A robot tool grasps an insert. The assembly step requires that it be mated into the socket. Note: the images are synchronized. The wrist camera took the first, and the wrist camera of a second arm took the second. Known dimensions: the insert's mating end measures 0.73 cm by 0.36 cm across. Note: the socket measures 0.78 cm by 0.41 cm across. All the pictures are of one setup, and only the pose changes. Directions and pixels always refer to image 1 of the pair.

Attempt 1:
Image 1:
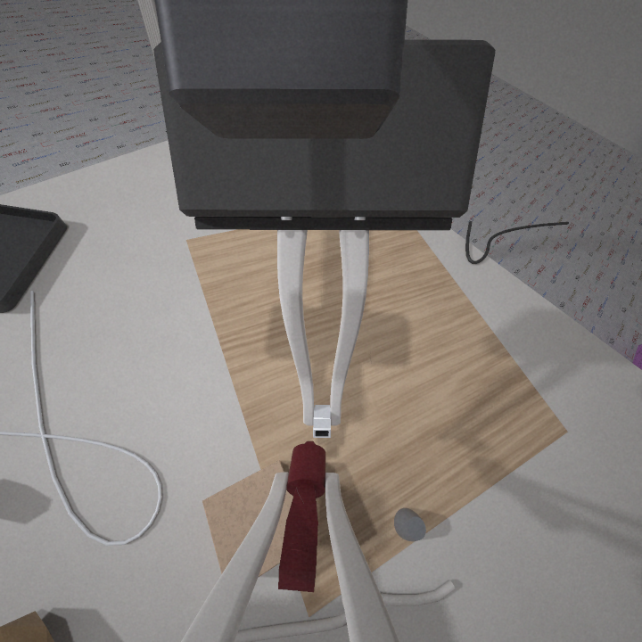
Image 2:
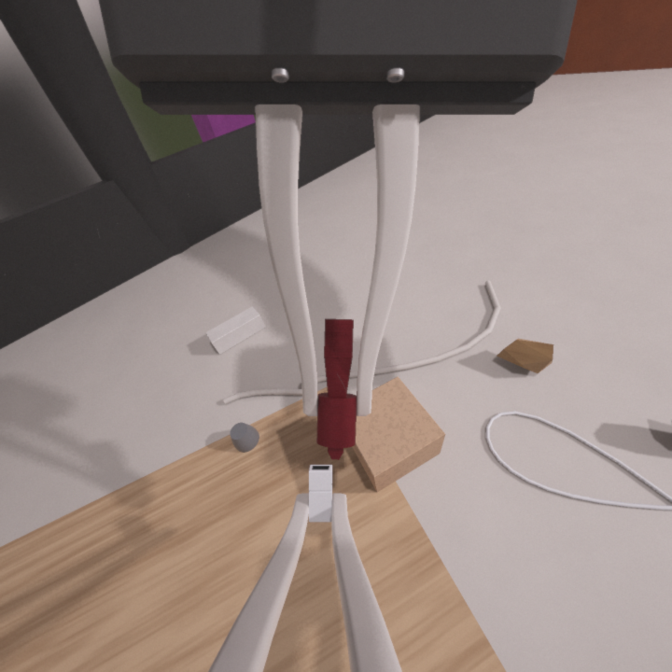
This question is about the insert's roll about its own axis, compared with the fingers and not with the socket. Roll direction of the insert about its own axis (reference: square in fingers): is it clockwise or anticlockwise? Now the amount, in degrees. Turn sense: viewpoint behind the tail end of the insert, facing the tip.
3.8° clockwise

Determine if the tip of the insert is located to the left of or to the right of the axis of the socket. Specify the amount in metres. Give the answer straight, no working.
0.0067 m left

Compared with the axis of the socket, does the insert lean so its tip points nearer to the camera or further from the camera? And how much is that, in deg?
0.1° nearer

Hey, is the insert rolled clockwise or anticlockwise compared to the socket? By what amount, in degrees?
3.8° clockwise

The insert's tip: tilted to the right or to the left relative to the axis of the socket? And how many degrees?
1.8° right

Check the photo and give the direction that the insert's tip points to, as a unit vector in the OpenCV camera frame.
[0.04, -0.32, 0.95]

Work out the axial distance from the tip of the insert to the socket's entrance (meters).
0.0022

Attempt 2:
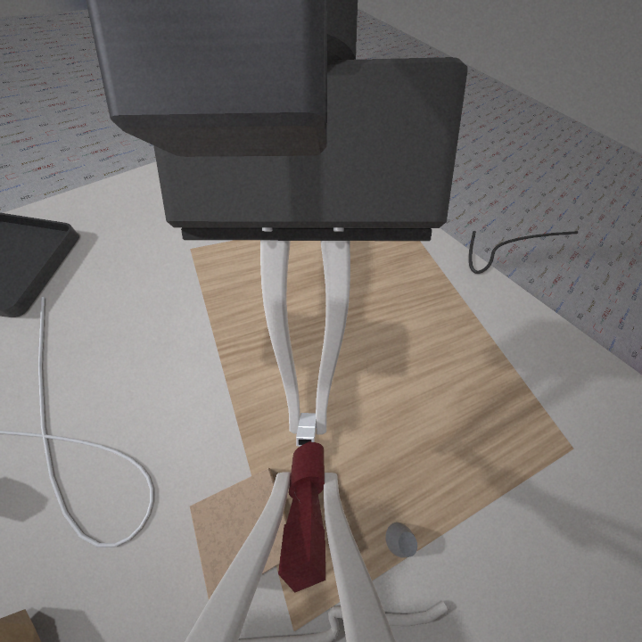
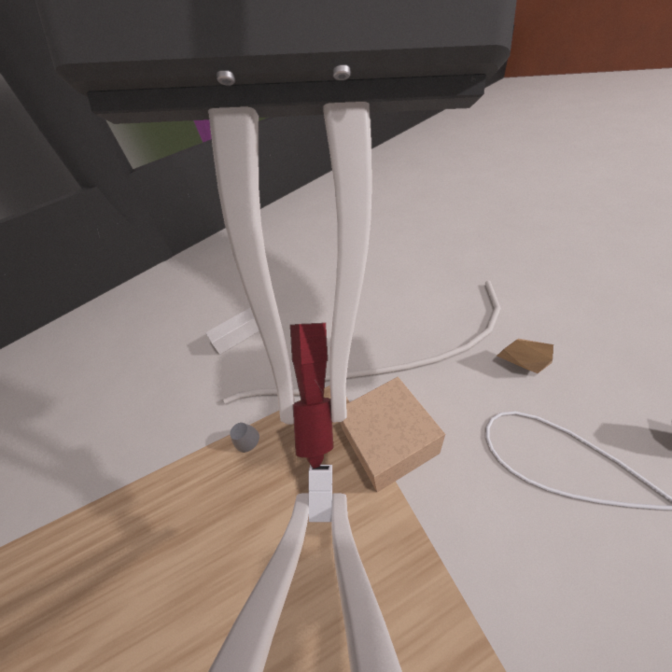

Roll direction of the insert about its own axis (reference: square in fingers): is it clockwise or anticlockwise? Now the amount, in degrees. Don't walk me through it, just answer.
30.1° anticlockwise

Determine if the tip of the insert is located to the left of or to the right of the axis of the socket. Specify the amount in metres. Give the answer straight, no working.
0.0022 m right

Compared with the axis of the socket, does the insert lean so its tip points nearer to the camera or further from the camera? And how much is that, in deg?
1.0° further

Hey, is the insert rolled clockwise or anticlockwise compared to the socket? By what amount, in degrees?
30.2° anticlockwise

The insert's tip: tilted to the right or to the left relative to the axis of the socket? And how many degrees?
3.0° left

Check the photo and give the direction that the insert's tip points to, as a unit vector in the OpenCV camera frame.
[-0.01, -0.28, 0.96]

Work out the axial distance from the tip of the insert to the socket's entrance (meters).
0.0003

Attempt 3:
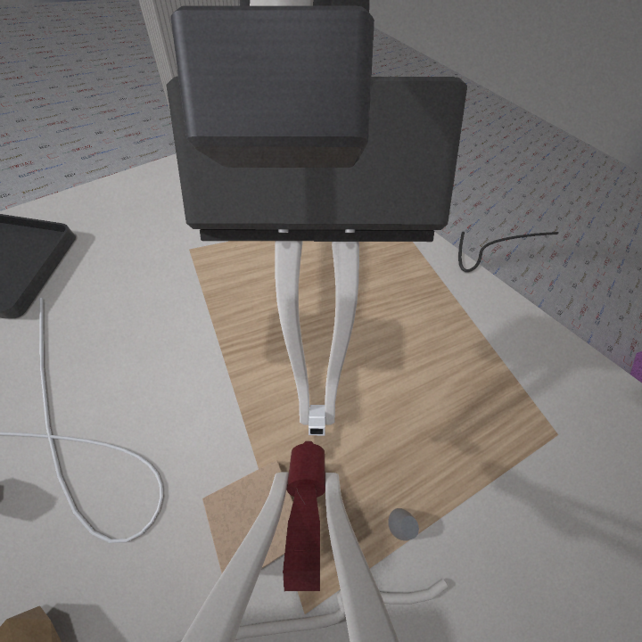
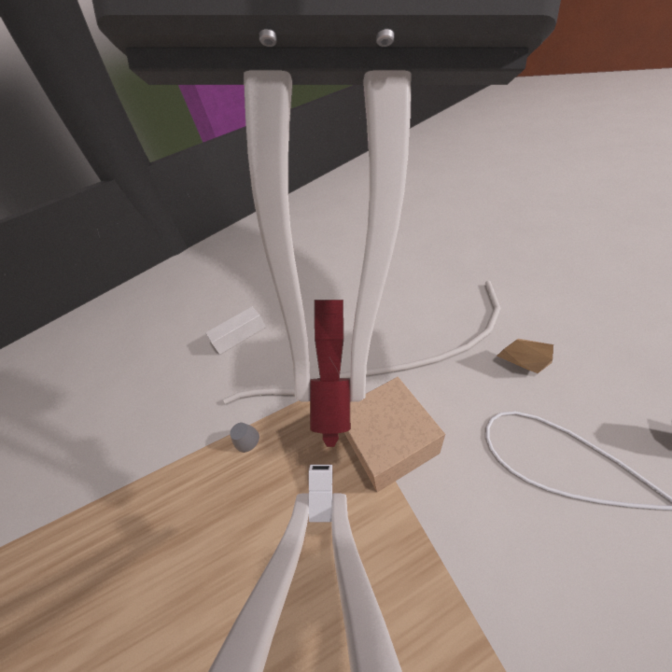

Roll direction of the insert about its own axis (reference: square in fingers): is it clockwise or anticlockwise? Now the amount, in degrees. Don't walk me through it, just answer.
0.0°

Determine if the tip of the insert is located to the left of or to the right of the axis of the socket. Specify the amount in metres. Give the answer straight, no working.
0.0046 m left

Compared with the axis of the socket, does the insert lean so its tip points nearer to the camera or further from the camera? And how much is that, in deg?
2.0° nearer

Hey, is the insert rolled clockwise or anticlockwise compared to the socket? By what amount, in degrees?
0.0°

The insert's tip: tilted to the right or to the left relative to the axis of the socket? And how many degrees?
0.7° left

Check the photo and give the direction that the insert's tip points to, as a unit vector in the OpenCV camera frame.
[-0.01, -0.33, 0.94]

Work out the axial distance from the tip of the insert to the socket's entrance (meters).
0.0104

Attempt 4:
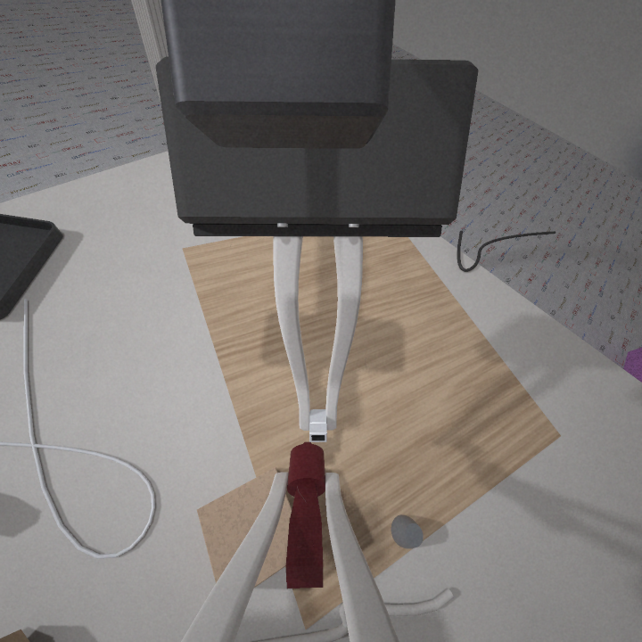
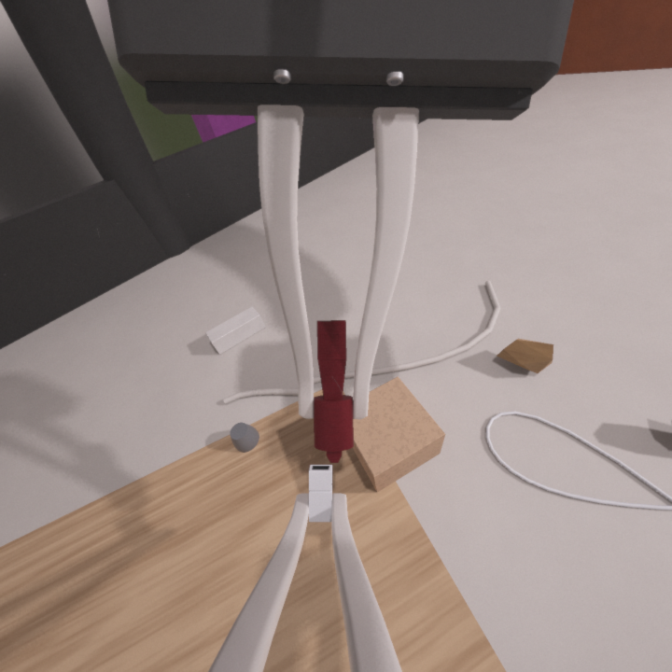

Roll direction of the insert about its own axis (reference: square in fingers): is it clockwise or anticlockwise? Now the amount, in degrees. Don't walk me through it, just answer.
0.0°

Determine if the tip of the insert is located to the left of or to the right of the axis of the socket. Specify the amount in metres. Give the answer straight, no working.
0.0062 m left

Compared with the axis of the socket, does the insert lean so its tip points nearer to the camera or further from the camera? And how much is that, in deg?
0.3° further

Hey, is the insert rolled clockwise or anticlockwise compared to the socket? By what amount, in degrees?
0.0°

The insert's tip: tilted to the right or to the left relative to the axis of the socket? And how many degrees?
1.1° left

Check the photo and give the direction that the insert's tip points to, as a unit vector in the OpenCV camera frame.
[-0.03, -0.29, 0.96]

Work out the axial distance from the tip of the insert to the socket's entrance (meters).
0.0015

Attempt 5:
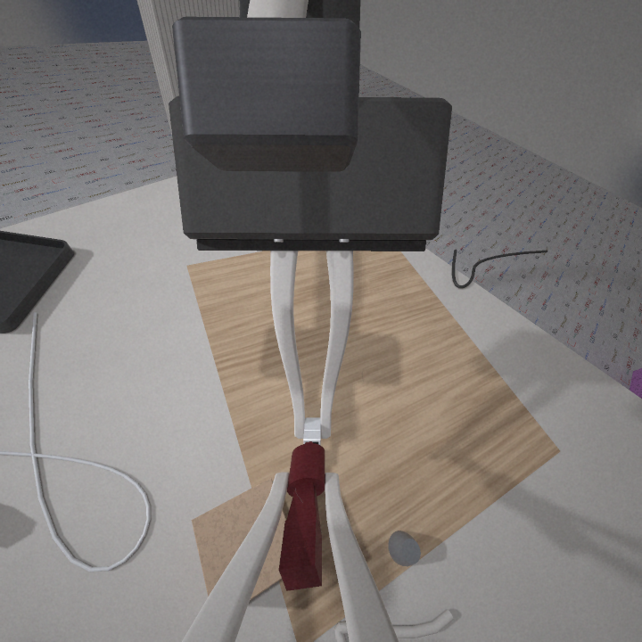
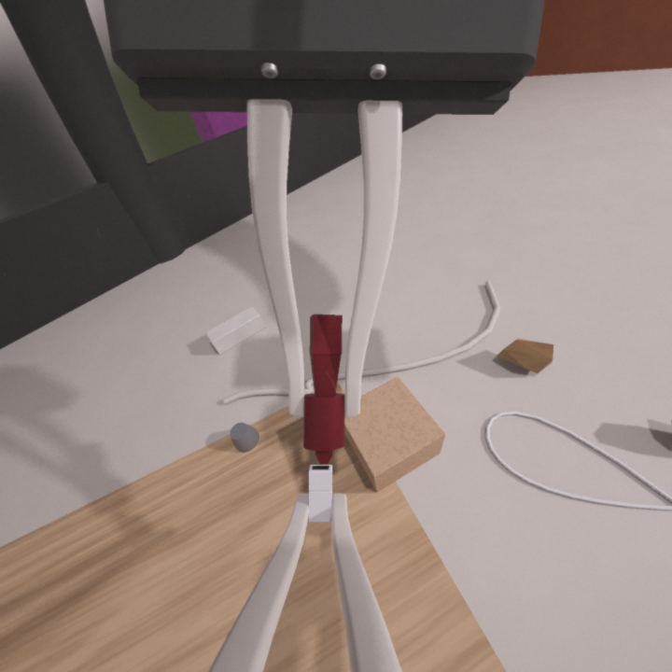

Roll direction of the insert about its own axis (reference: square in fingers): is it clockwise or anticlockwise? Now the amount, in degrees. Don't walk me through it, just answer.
12.5° anticlockwise

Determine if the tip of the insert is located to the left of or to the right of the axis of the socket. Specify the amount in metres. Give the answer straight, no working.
0.0018 m left

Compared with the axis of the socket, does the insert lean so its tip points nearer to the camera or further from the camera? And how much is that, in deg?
4.3° nearer

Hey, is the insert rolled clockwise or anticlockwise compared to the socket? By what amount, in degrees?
12.5° anticlockwise

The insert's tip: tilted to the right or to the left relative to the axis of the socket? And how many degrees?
0.4° right

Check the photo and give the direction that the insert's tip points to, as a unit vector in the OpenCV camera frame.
[0.00, -0.29, 0.96]

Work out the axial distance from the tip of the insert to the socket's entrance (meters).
0.0038
